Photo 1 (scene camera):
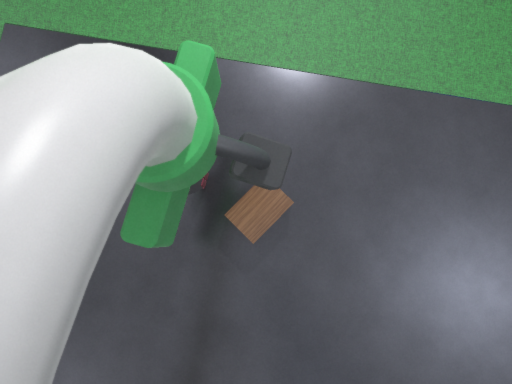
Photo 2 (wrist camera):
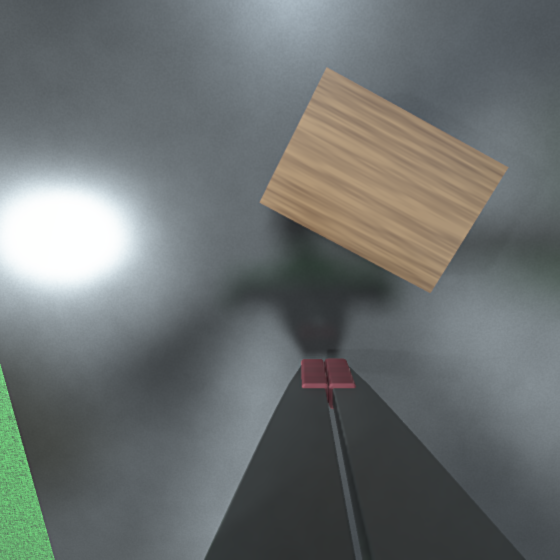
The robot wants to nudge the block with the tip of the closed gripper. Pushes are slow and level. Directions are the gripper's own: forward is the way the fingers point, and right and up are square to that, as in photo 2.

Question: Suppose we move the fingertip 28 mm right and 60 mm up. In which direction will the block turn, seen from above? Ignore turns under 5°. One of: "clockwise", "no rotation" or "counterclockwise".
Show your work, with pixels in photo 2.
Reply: The push goes from [323, 369] to [399, 214].
In photo 2, it goes mostly up.
The center of mass is at [368, 190].
The push's line passes right of the center of mass.
Pushing up, right of the center of mass, turns it counterclockwise.
Answer: counterclockwise
